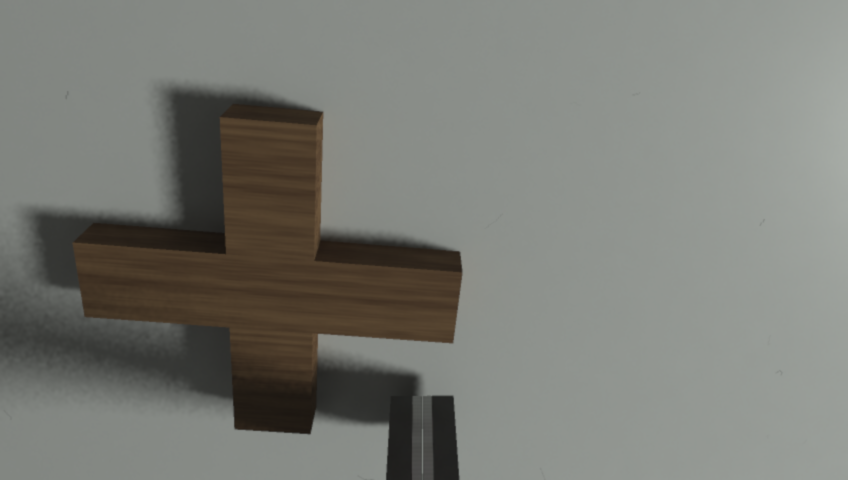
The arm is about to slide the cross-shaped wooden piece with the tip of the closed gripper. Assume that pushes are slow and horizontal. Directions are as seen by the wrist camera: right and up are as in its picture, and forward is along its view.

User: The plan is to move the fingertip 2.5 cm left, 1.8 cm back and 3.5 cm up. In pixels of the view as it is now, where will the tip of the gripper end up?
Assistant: [314, 290]

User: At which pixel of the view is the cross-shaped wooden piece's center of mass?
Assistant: [275, 283]

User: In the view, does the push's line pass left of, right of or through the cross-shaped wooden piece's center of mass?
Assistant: Right of it

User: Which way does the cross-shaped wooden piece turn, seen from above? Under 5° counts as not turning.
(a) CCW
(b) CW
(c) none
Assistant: a
